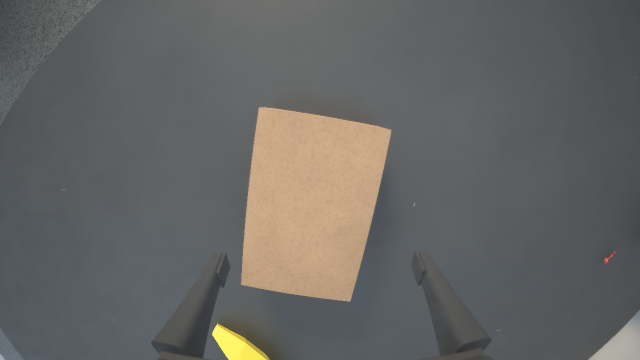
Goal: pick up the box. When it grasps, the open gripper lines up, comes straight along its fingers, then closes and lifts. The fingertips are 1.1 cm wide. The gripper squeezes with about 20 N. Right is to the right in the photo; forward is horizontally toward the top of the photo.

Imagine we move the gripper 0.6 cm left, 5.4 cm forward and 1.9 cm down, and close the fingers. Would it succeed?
Yes
